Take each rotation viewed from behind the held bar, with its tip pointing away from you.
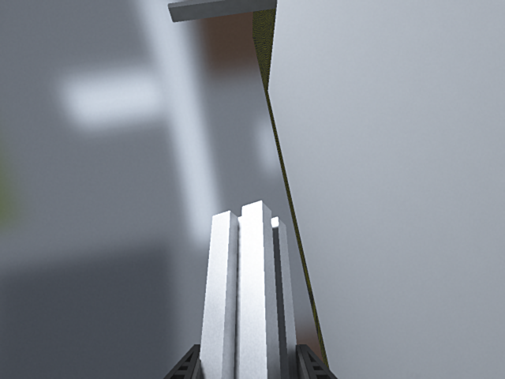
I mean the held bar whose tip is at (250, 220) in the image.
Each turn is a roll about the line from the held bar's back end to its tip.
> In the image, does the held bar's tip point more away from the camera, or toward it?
Away
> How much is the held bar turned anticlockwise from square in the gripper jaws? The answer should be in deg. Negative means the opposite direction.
29.9
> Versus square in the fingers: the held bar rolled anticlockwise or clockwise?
Anticlockwise
